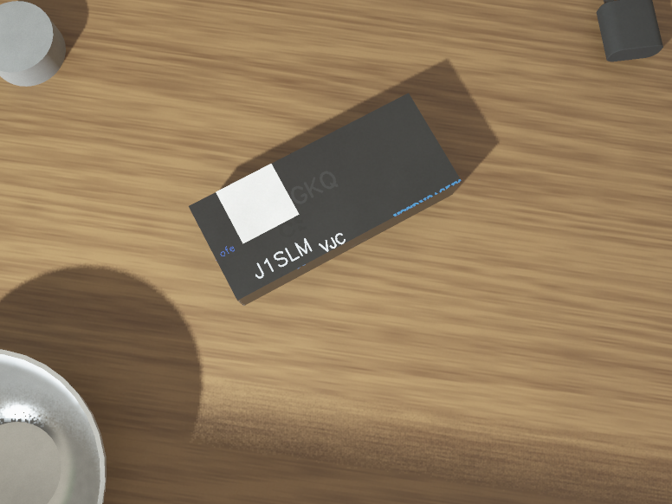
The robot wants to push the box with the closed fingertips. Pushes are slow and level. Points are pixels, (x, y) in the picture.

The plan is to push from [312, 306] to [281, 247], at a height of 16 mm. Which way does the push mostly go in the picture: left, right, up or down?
up

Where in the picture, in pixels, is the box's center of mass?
[325, 200]

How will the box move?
It slides, and turns clockwise by about 20° (seen from above).
